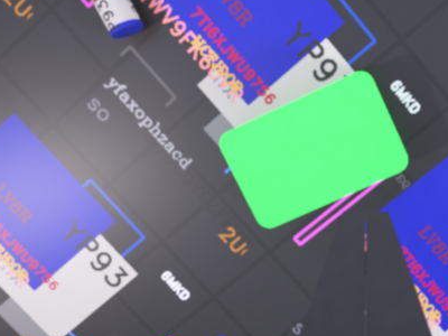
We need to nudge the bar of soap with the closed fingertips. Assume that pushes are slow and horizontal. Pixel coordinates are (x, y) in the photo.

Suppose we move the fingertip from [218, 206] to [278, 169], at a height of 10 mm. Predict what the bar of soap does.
It slides along with almost no turn.
